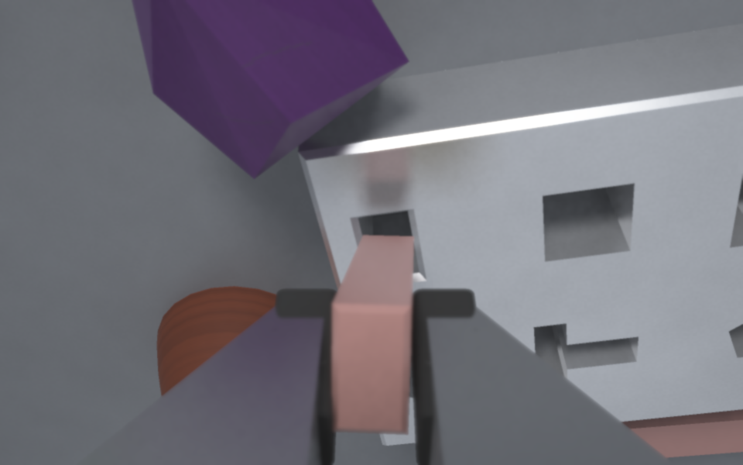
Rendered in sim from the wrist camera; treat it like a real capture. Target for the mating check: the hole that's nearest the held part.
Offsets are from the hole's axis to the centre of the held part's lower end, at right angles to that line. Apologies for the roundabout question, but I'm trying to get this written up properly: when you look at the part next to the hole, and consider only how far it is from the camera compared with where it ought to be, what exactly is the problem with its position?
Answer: It's too close to the camera
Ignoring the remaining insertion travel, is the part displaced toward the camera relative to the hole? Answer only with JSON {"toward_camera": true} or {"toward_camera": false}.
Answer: {"toward_camera": true}
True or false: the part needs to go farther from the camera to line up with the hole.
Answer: True
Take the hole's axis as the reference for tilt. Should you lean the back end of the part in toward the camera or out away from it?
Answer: away
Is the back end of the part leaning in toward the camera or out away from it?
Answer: toward
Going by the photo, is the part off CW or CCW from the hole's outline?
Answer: It's off 10° CW.
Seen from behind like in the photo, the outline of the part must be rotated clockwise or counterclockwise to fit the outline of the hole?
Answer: counterclockwise
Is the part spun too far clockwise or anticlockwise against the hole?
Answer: clockwise
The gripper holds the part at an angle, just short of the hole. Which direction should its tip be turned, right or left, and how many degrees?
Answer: Left, 3 degrees
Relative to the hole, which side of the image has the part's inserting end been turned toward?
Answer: Right
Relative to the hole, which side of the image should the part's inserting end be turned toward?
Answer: Left
